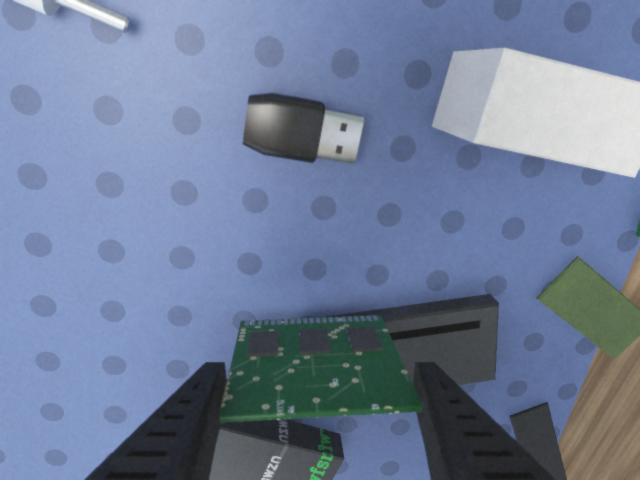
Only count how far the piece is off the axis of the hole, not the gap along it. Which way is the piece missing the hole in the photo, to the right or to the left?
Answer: It's missing it to the left.
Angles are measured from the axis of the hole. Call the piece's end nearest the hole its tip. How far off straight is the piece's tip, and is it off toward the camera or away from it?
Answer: 6°, away from the camera
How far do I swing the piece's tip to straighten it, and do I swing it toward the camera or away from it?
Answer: 6°, toward the camera
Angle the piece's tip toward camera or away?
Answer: toward
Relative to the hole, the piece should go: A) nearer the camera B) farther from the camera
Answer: B
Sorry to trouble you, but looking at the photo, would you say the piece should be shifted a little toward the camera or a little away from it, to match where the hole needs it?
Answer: away
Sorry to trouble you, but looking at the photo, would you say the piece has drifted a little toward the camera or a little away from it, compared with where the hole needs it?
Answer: toward
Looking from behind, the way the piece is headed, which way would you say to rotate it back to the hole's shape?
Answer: Counterclockwise.
